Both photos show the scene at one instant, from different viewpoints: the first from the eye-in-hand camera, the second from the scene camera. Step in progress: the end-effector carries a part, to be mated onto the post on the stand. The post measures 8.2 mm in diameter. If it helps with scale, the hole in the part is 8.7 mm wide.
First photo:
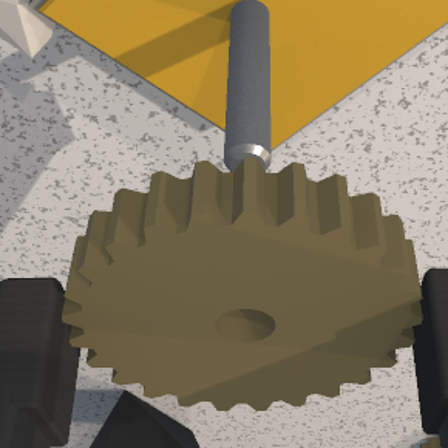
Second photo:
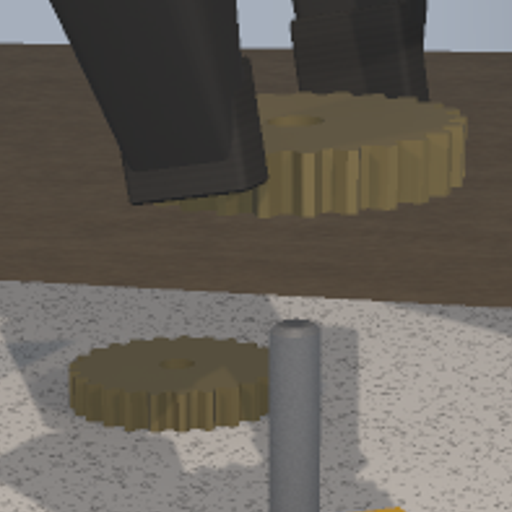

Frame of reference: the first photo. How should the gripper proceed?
It's lined up and straight, so slide it straight on.
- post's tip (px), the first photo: (247, 164)
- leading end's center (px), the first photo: (246, 273)
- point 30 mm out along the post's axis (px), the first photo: (244, 320)
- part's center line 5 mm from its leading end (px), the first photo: (245, 302)
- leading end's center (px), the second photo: (295, 181)
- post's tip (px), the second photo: (295, 323)
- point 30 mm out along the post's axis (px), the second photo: (295, 127)
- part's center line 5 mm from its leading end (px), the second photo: (295, 147)
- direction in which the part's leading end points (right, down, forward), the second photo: [0.04, 0.89, 0.45]
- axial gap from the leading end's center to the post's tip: 22.0 mm
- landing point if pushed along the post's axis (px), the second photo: (294, 324)
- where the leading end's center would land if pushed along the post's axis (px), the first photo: (248, 164)
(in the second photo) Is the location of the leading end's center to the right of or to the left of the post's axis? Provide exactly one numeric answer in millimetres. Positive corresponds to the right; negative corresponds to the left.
0.0
